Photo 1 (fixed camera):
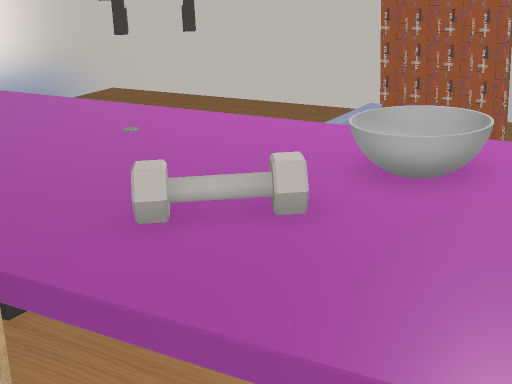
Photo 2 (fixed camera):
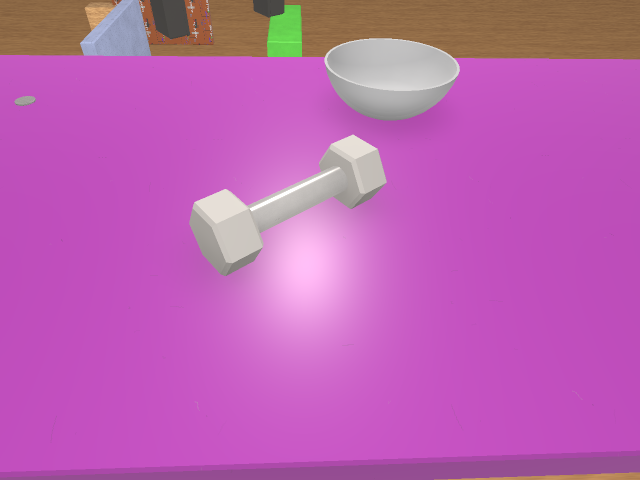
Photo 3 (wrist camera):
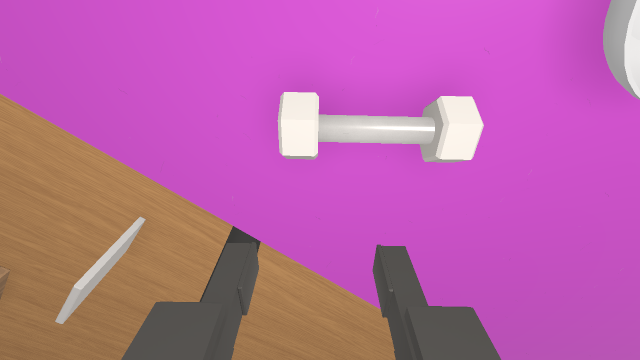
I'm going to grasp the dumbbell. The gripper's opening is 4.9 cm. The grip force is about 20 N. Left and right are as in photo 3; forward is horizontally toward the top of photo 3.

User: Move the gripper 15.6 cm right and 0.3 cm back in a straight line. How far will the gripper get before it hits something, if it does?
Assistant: All the way
